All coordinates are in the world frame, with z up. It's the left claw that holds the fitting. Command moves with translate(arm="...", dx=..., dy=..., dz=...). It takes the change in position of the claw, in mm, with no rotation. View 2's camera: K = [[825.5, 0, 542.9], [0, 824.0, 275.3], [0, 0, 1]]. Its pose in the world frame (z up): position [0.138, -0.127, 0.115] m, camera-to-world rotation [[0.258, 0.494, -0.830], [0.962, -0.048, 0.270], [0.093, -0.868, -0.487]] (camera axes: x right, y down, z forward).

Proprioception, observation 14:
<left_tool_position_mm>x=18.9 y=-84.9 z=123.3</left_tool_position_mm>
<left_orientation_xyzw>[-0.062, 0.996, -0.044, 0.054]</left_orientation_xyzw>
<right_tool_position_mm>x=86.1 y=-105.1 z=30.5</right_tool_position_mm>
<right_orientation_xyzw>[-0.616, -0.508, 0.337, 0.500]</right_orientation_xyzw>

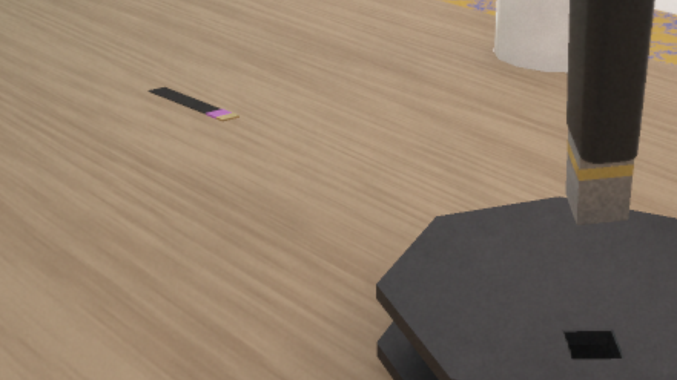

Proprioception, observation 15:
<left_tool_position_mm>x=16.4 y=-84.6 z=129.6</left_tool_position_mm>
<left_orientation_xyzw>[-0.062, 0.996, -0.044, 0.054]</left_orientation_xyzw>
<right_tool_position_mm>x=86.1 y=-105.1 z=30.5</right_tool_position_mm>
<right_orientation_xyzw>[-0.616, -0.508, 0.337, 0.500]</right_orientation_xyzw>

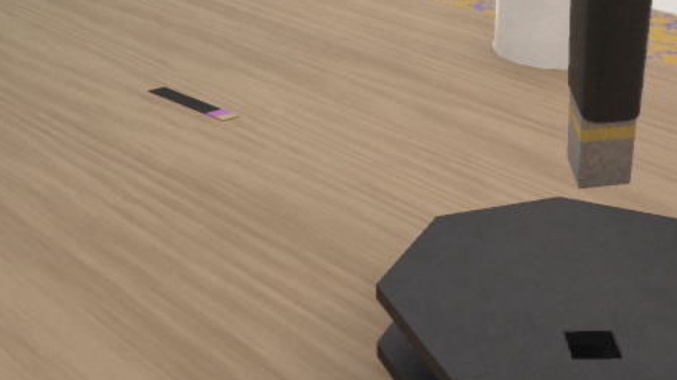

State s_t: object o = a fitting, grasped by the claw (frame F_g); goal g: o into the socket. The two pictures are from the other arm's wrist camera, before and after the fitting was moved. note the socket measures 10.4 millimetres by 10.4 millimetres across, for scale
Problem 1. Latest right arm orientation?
[-0.616, -0.508, 0.337, 0.500]
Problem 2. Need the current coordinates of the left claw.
x=16.4 y=-84.6 z=129.6
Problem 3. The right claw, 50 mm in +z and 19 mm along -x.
translate(arm="right", dx=-19.0, dy=0.0, dz=50.0)
